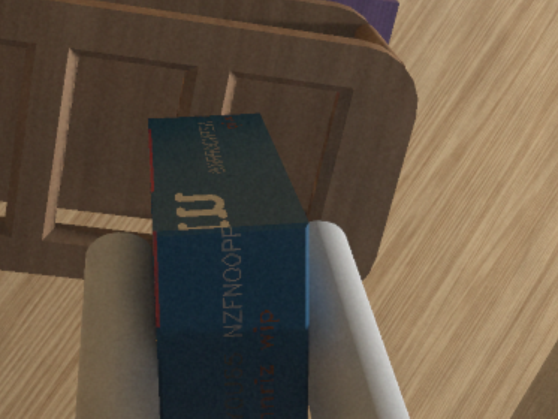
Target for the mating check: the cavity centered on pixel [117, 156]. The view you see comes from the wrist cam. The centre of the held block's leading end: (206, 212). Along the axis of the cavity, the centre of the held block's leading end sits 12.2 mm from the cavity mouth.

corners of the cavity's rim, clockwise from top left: (78, 59), (186, 74), (154, 245), (53, 233)
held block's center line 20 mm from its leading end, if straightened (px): (215, 286)
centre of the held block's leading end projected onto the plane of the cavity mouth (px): (201, 176)
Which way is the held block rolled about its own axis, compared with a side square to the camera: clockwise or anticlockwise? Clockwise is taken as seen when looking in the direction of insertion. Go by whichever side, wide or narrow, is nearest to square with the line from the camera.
clockwise
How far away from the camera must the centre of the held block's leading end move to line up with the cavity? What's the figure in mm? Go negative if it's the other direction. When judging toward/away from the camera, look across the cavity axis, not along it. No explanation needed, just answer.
-5
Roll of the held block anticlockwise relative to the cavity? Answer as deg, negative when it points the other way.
11
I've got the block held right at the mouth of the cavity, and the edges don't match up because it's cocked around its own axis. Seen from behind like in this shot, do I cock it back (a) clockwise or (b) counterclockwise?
a
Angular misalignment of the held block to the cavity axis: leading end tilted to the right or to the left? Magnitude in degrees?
1° left
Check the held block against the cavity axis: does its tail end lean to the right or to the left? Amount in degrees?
1° right
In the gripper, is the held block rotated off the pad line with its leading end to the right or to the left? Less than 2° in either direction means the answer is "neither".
neither
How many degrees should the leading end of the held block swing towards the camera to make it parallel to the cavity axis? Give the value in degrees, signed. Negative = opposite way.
6
